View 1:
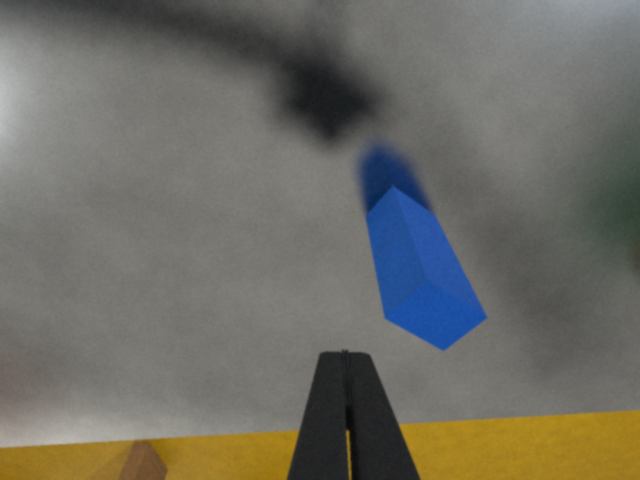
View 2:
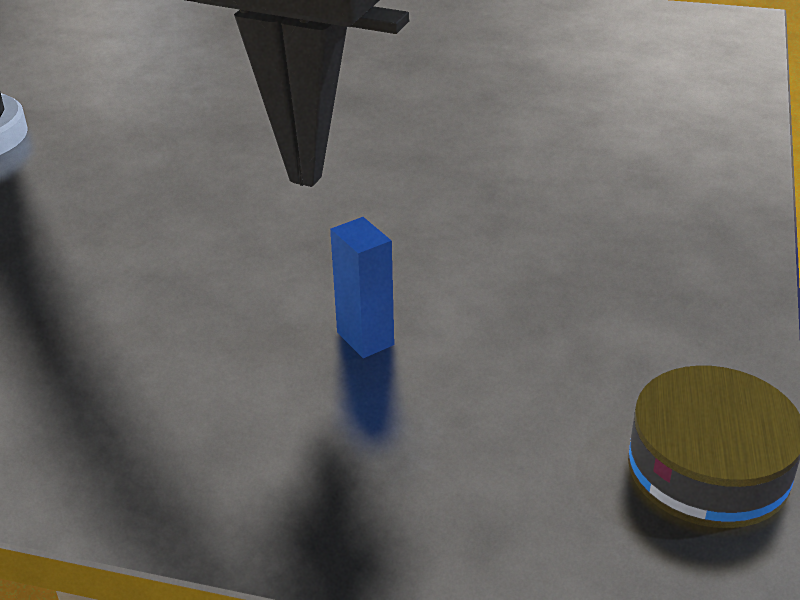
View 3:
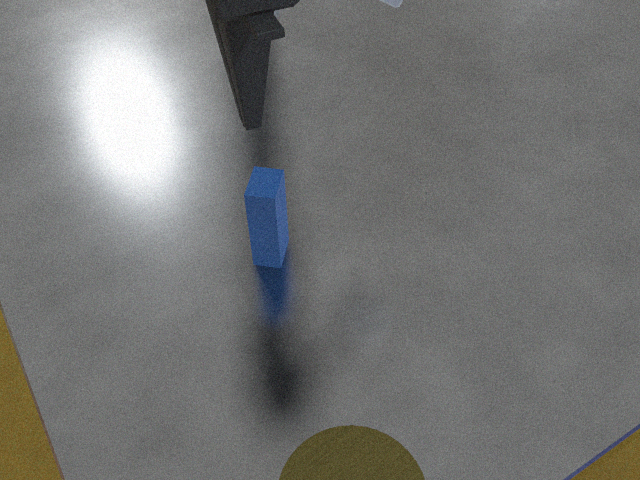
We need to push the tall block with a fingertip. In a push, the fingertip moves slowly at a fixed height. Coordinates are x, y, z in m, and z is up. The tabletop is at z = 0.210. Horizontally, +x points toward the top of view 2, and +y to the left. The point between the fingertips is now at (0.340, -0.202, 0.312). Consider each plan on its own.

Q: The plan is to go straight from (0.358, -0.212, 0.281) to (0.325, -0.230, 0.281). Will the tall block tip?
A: Yes.

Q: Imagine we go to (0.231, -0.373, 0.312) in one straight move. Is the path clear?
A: Yes.

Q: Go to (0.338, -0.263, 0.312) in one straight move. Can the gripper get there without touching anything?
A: Yes
